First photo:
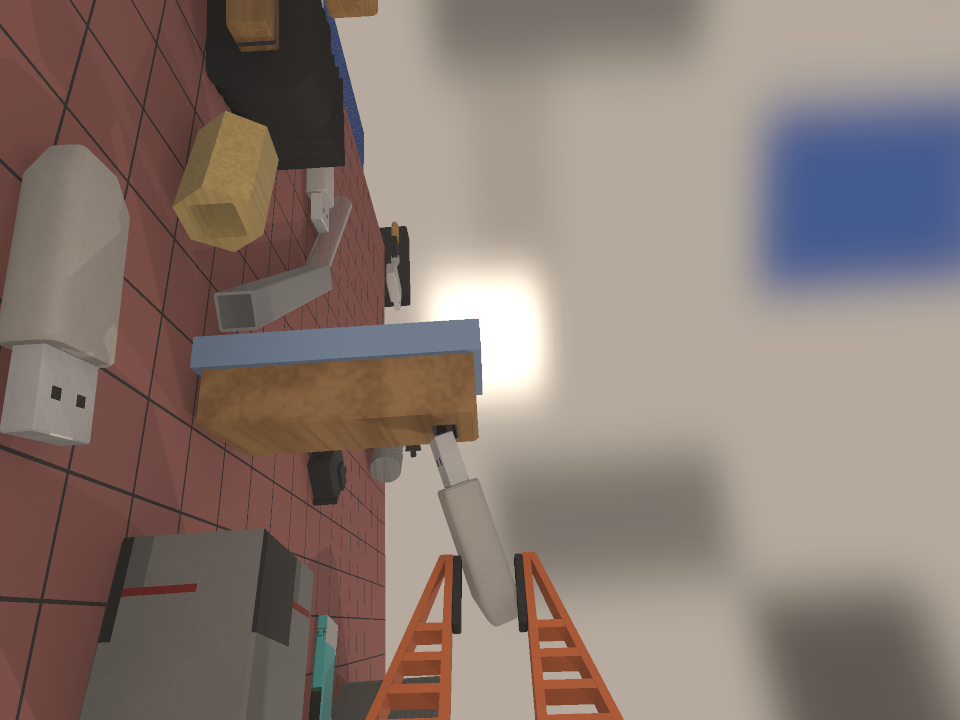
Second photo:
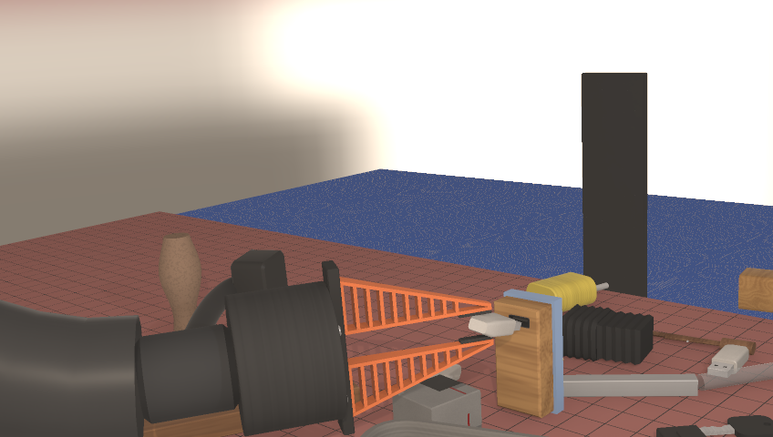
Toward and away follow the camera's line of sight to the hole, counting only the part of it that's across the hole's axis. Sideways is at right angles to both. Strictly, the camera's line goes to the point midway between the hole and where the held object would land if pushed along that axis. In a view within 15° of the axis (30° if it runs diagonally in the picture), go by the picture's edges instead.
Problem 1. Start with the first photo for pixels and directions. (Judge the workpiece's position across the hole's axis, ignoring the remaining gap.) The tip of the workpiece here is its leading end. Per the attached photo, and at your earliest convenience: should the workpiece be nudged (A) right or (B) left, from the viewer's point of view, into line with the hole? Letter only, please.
A
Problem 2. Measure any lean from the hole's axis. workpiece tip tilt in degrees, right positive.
-16
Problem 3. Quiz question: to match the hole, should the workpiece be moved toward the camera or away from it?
Away from it
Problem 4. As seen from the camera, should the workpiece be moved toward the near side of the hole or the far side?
far
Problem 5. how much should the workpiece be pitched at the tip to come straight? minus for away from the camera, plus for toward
-10°
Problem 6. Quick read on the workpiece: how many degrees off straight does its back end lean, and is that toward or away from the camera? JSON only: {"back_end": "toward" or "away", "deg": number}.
{"back_end": "away", "deg": 10}
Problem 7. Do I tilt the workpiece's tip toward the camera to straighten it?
No.
